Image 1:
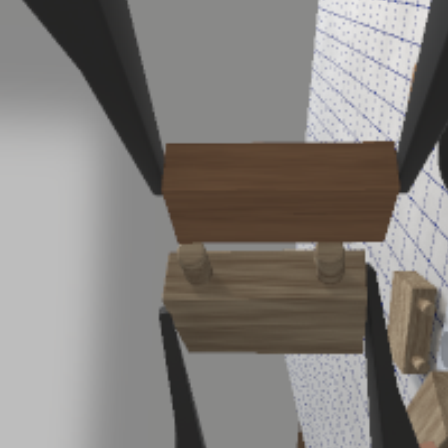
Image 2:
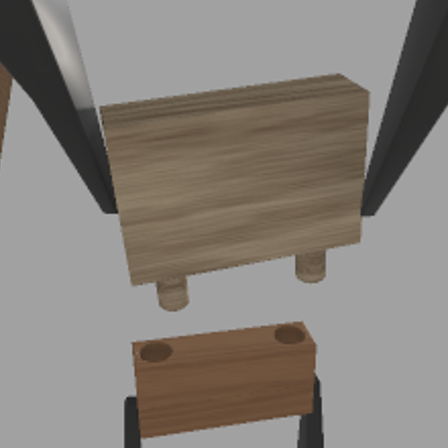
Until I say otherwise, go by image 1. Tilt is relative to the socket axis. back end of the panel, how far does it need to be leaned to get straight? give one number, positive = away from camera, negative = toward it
+5°
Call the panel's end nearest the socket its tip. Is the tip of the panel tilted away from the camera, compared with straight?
Yes
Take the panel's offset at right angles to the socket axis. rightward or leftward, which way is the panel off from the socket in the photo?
leftward
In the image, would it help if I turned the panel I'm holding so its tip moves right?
Yes
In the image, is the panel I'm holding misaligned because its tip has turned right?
No
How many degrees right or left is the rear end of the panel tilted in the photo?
4° right.
